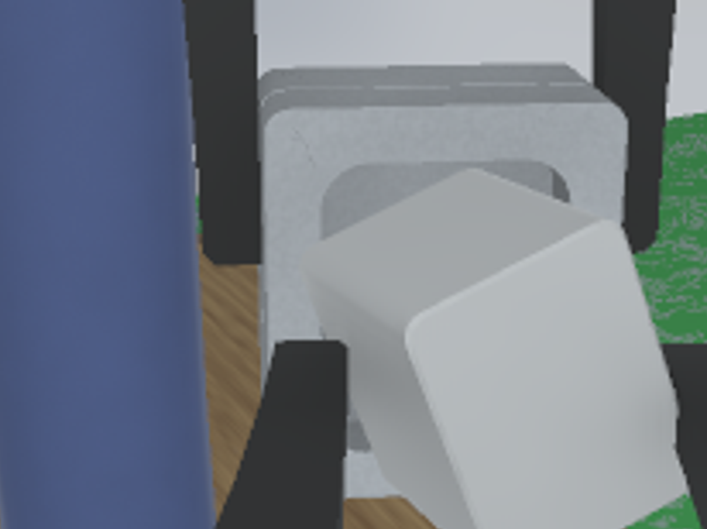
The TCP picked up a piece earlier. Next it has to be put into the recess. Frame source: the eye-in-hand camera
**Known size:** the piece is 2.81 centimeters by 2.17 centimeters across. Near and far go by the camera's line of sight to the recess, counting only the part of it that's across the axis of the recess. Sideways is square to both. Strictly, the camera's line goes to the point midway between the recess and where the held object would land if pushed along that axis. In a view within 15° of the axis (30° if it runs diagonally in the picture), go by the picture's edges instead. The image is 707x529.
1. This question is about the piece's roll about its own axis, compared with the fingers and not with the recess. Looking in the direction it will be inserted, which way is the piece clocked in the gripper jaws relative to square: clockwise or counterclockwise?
Counterclockwise
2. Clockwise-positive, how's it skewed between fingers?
-22°
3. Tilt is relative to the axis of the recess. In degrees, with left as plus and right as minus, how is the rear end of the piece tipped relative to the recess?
-15°
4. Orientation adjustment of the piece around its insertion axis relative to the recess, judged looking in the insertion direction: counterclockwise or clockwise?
clockwise
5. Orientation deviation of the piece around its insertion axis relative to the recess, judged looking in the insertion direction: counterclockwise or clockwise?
counterclockwise
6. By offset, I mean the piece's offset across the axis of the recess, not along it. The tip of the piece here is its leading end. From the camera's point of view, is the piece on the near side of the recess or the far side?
The near side.
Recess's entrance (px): [444, 310]
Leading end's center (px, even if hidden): [434, 329]
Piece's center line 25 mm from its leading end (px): [546, 400]
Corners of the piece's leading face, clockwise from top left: [296, 256], [479, 165], [559, 396], [391, 486]
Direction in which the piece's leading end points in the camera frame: [-0.36, -0.29, 0.89]
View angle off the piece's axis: 28 degrees
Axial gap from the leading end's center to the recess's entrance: 18.0 mm
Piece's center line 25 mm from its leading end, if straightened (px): [475, 426]
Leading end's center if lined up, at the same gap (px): [470, 368]
